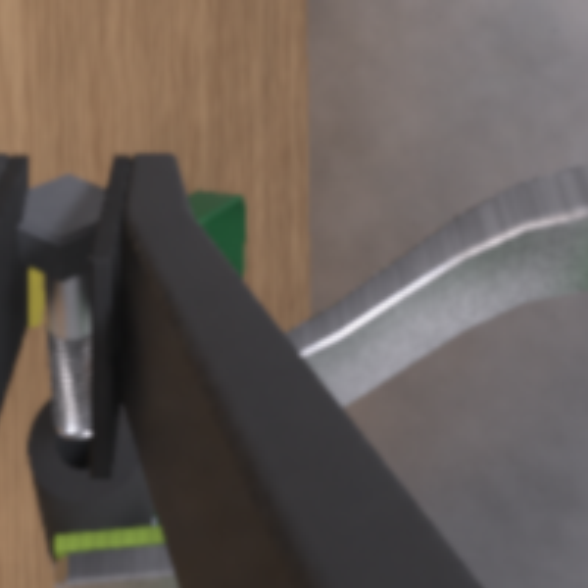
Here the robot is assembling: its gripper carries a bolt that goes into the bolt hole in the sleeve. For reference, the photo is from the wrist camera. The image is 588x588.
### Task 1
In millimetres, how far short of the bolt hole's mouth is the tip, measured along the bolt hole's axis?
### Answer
7.1 mm
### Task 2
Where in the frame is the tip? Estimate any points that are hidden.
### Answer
[78, 416]
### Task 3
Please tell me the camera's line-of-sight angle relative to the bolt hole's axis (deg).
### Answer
30
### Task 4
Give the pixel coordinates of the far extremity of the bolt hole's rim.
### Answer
[81, 410]
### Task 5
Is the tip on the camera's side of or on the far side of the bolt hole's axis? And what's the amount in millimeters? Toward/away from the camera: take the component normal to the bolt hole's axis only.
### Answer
1.3 mm to the camera's side
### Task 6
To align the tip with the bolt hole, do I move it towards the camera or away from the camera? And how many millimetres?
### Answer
1.3 mm away
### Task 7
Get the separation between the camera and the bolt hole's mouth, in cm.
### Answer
15.8 cm
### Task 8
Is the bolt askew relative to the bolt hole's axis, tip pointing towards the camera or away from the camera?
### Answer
towards
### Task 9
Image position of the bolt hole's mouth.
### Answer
[86, 438]
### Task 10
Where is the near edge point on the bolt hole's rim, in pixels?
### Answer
[91, 468]
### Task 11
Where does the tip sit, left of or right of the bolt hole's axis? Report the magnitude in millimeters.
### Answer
0.4 mm left
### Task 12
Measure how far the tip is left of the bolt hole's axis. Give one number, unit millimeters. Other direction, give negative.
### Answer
+0.4
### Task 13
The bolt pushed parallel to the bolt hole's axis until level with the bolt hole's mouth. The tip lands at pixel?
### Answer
[84, 450]
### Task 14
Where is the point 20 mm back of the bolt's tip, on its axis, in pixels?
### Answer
[69, 284]
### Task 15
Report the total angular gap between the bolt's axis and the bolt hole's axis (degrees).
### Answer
10
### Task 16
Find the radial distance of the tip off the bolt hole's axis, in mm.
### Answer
1.4
